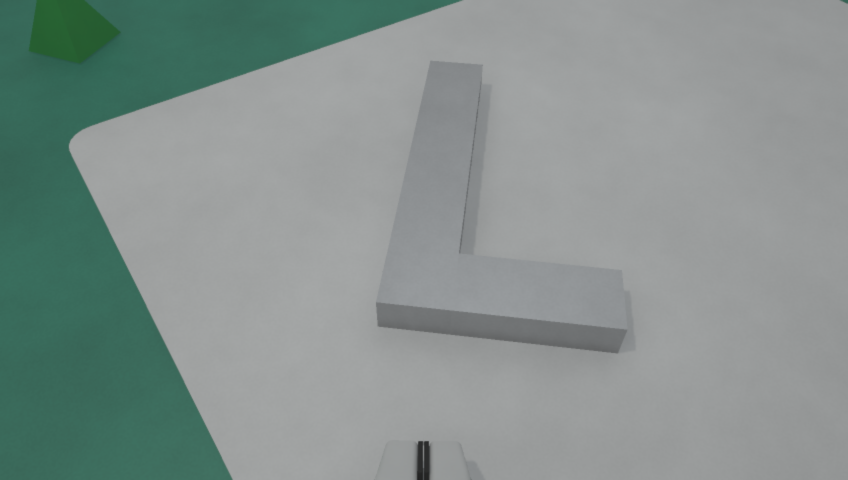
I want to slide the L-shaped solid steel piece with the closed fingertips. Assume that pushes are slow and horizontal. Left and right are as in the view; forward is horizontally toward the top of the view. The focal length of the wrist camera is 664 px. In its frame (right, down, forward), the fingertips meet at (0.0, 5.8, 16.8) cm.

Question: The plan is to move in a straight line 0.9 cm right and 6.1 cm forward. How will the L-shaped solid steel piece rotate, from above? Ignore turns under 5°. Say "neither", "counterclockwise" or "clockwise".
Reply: neither

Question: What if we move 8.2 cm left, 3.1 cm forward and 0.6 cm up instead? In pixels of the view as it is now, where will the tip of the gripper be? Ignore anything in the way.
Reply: (127, 347)
